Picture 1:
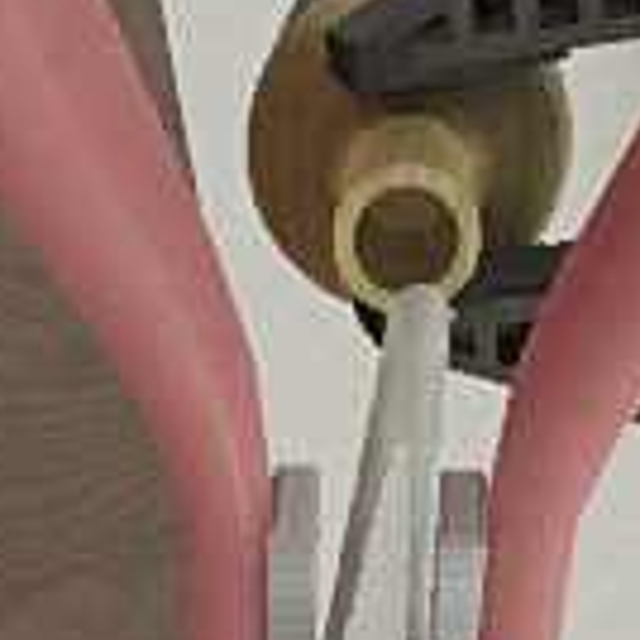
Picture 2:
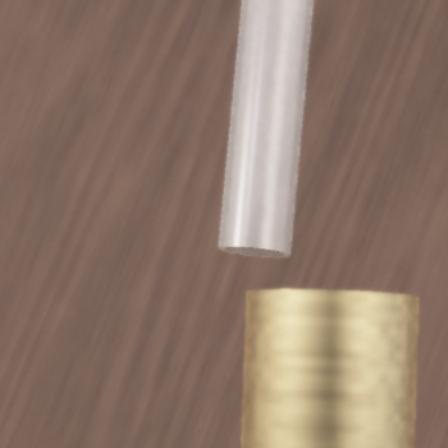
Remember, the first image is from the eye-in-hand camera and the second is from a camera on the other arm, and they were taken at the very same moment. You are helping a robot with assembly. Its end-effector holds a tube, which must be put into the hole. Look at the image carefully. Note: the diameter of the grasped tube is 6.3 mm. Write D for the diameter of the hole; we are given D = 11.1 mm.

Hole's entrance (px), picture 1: (406, 240)
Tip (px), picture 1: (419, 315)
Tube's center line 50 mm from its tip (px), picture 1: (403, 438)
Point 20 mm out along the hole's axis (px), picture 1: (405, 286)
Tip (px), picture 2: (254, 252)
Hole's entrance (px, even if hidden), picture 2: (332, 295)
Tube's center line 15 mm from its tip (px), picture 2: (270, 84)
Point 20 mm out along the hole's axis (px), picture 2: (339, 71)
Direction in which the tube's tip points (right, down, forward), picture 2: [-0.09, 1.00, -0.05]
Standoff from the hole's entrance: 3 mm
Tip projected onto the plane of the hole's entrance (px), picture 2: (253, 292)
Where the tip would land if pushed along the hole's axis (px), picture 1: (419, 307)
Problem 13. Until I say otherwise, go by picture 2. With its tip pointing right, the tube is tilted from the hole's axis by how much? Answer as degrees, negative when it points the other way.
-3
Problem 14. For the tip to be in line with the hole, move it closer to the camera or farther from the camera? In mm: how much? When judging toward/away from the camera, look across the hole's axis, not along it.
0 mm
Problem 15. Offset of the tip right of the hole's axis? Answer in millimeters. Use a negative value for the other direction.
-7
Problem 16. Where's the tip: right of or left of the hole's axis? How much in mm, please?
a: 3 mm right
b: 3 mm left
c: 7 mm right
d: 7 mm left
d
